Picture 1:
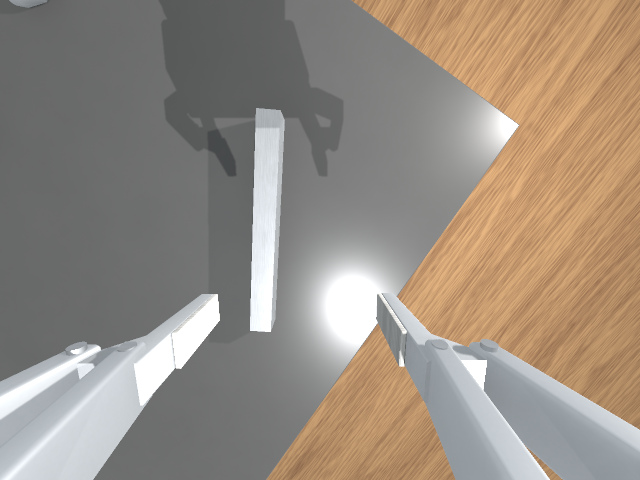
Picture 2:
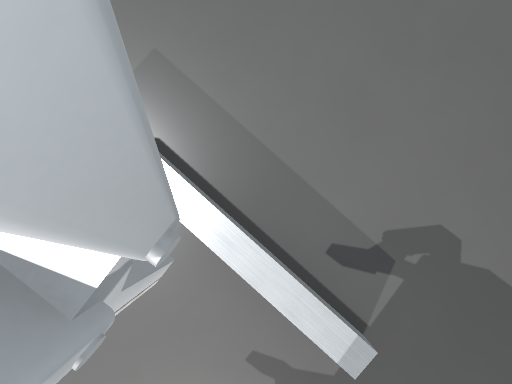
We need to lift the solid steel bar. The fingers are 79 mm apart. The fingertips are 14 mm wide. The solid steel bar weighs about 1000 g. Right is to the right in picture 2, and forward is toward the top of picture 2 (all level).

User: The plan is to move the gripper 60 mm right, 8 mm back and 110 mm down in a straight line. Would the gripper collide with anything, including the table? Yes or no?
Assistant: No
